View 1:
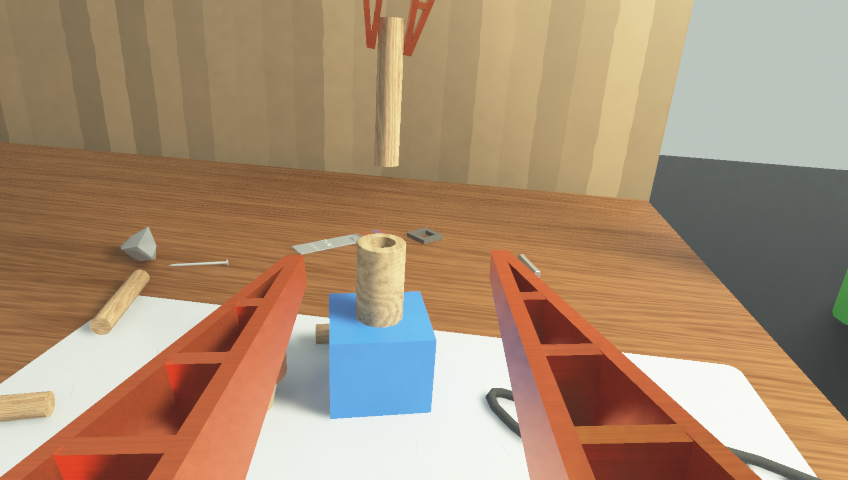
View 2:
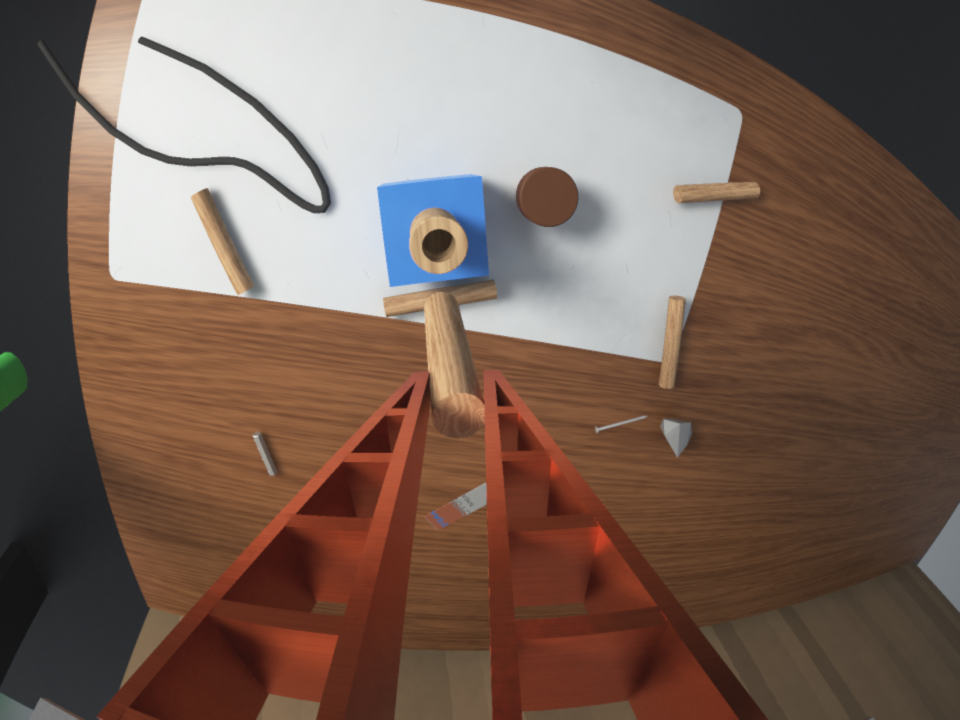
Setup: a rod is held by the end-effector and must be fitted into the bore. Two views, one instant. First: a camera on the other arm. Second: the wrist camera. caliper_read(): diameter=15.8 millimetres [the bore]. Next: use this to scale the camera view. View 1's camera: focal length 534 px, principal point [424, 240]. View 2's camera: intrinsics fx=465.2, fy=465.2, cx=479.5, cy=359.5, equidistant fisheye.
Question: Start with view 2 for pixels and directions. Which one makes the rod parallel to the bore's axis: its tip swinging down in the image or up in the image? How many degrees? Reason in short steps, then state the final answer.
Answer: Tip at [441, 308]
50 mm back along its center line: [451, 368]
If it were straight, that would be at [452, 360]
The difference has a component of 8.0 px down in the image
At about 3.11 px/mm, that's 8.0 / 3.11 = 2.6 mm
Its tail end leans asin(2.6 / 50) = 3° that way, so its tip points up in the image
Answer: Down, 3°
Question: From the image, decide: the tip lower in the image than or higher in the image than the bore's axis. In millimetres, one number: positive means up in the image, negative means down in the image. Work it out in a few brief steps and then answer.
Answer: Tip at [441, 308], bore at [439, 245]
Gap along the axis ≈ 39.4 mm
Pushed straight in, it lands at [436, 283]
Its miss has a component of 37.0 px down in the image
Scale that way ≈ 2.09 px/mm
Offset = 37.0 / 2.09 = 17.7 mm
Answer: -17.7
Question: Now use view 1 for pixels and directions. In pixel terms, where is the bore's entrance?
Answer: [381, 242]
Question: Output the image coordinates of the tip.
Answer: [386, 164]
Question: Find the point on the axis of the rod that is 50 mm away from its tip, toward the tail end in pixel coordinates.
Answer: [389, 70]
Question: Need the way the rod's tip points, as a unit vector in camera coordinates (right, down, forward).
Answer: [-0.06, 0.95, 0.32]
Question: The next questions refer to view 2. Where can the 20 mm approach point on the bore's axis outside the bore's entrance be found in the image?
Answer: [441, 254]
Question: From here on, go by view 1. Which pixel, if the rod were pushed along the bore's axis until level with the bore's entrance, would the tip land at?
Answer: [383, 230]
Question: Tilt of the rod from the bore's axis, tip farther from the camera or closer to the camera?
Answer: Closer
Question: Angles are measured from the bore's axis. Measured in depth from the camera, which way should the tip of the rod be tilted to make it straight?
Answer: Away from the camera
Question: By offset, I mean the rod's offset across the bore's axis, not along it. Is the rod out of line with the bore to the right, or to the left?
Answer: right
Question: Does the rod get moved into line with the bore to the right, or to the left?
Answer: left
